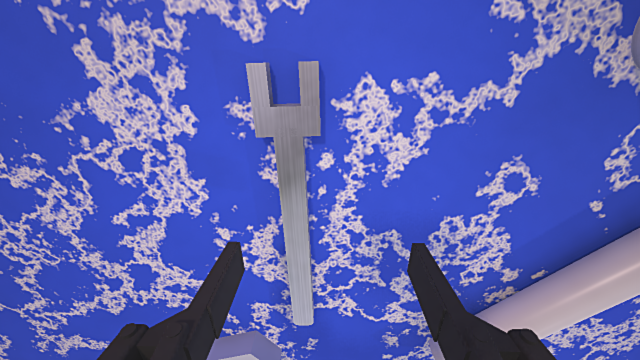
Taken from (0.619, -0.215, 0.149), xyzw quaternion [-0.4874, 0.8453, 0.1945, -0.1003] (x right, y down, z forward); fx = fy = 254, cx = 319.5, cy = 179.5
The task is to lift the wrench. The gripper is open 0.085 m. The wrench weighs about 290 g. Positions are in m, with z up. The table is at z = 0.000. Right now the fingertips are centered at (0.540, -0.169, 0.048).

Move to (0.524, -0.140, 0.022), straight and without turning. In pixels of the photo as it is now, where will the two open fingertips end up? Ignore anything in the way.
(234, 261) and (364, 262)

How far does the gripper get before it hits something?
All the way
